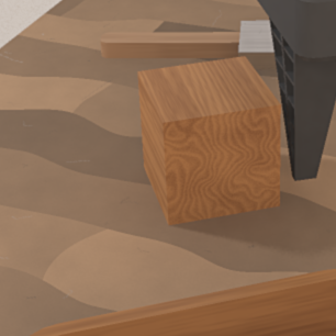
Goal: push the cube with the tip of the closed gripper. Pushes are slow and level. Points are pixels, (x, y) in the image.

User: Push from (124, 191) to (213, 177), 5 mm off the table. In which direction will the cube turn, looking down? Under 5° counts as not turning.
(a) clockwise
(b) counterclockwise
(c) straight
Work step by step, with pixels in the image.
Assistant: In the image, it goes mostly right.
The center of mass is at (208, 138). Projected to the push's height, it's at (209, 177).
The push's line passes through the center of mass.
Pushing right, through the center of mass, slides it with almost no turn.
Answer: c
